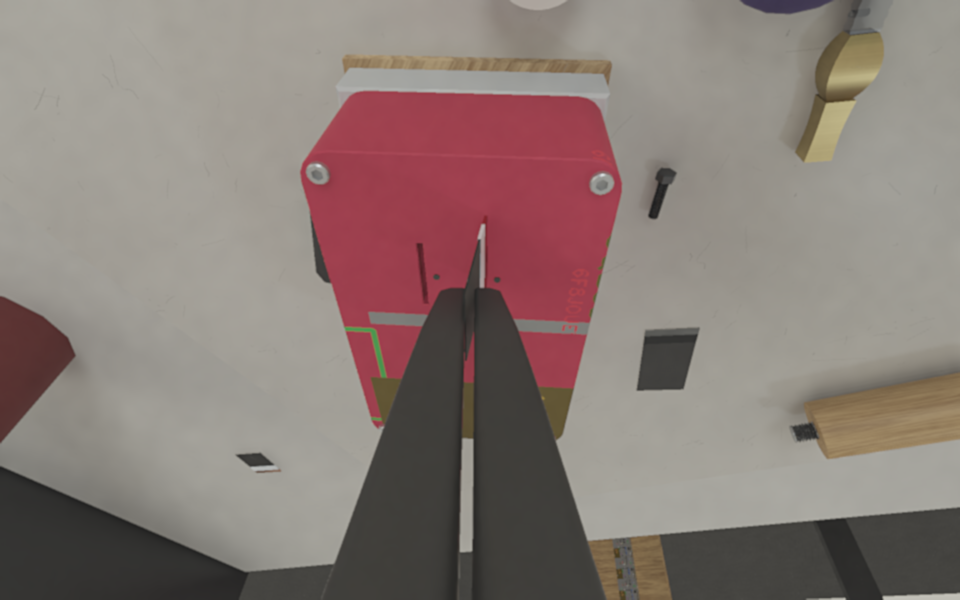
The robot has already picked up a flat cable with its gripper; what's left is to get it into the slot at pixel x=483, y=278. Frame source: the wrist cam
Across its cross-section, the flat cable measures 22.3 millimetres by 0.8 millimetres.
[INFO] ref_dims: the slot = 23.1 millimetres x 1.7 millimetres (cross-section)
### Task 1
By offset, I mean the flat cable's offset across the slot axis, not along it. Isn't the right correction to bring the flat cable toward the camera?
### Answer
No
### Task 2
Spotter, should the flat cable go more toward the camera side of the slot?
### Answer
No
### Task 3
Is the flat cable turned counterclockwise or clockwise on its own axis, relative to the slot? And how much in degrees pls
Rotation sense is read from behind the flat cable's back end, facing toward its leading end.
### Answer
0.0°
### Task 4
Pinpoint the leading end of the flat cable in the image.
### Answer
(485, 250)
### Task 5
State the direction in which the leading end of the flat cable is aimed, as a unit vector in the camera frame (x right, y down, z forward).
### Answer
[0.17, -0.69, 0.71]
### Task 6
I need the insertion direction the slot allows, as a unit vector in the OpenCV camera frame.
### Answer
[0.07, -0.70, 0.71]
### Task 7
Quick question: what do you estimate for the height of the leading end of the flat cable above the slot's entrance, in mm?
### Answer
0.2 mm
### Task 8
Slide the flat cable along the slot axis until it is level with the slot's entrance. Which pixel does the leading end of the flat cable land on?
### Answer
(485, 249)
